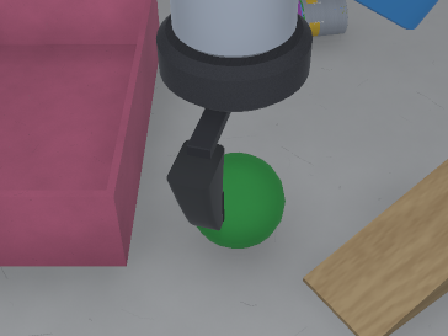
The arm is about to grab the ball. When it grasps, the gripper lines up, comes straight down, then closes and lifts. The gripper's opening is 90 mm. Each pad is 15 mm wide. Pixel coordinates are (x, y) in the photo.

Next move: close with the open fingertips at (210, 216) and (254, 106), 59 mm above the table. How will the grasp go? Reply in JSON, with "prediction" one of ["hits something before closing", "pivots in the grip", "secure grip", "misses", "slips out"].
{"prediction": "misses"}
